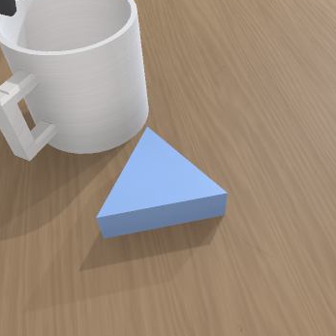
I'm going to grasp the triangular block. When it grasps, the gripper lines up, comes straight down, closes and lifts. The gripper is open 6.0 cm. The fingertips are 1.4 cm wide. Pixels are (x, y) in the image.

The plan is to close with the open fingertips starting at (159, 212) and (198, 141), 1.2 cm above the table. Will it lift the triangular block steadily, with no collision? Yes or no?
No
